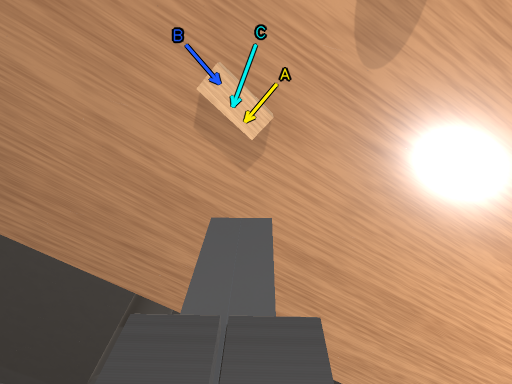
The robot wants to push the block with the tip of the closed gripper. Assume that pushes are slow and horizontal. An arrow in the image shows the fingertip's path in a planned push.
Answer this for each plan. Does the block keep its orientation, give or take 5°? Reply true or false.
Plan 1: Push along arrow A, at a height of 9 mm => false
